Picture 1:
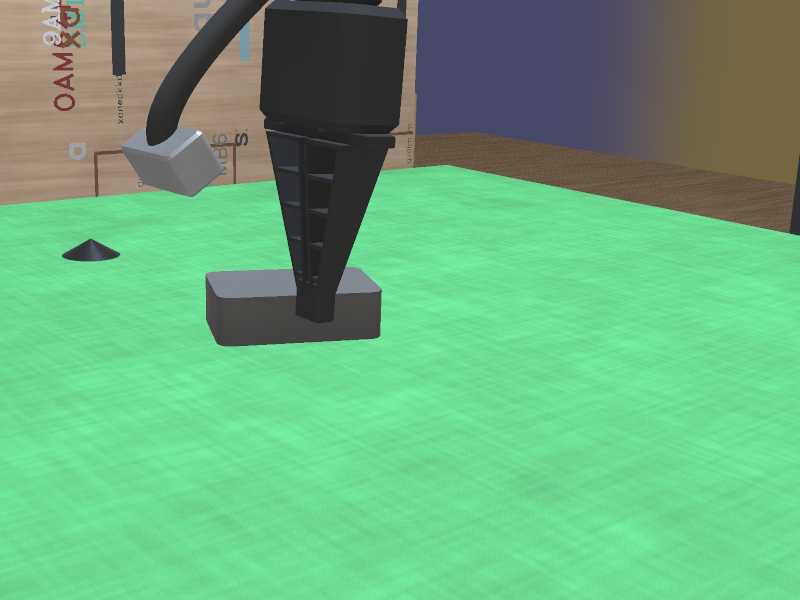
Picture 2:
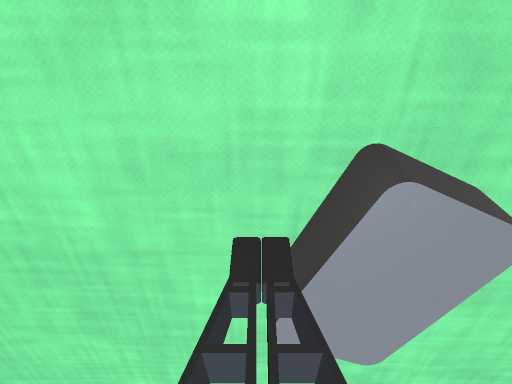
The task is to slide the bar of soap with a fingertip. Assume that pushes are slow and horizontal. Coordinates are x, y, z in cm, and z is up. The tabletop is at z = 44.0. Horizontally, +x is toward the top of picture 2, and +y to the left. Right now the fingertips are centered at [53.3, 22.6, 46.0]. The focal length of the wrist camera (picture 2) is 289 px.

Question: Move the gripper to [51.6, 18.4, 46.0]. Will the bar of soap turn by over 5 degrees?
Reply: No.
